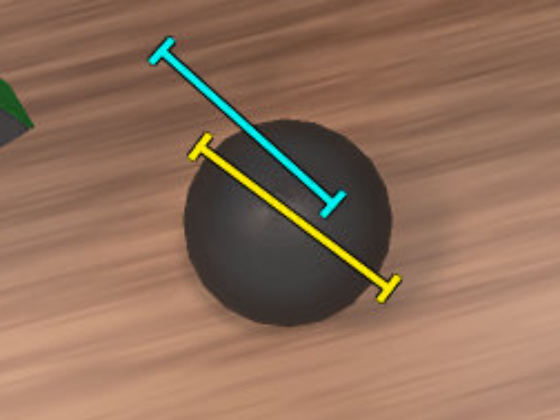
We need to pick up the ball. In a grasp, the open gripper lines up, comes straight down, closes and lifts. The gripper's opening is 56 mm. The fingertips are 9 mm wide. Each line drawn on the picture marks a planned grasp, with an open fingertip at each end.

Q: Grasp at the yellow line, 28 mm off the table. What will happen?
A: It's held firmly, and lifts cleanly.
